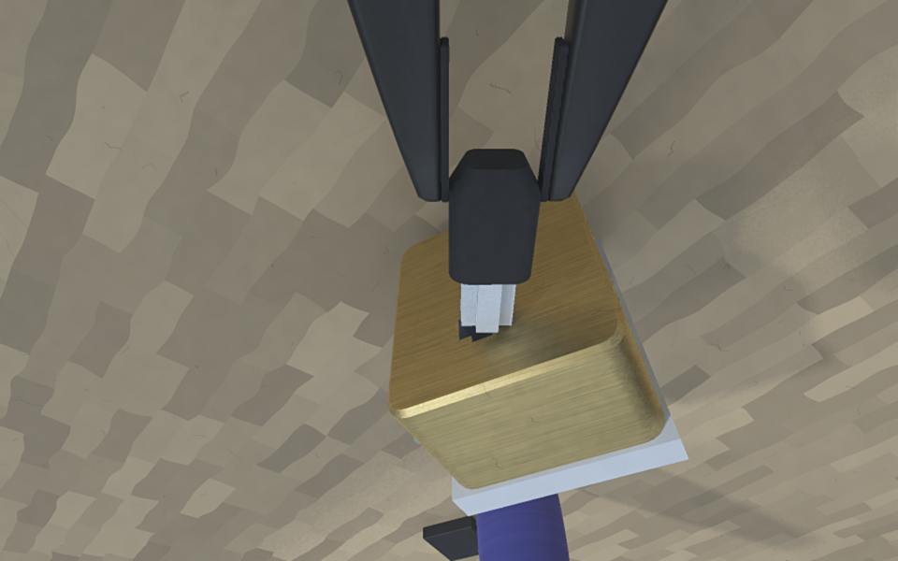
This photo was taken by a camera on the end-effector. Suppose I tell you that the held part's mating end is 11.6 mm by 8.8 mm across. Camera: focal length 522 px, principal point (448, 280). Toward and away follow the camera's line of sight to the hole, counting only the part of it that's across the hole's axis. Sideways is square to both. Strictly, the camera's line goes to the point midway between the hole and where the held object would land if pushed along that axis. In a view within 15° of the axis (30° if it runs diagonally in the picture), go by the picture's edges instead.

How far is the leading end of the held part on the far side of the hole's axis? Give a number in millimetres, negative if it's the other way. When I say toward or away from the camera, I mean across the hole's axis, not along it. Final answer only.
-3
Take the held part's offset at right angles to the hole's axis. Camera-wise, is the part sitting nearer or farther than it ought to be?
nearer
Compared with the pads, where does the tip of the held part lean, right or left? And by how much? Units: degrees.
0 degrees
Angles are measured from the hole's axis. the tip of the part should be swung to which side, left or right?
right
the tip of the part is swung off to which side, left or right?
left
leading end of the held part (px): (485, 316)
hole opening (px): (480, 321)
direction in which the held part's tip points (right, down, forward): [0.00, 0.78, 0.63]
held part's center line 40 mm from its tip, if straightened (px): (398, 184)
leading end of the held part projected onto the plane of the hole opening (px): (490, 323)
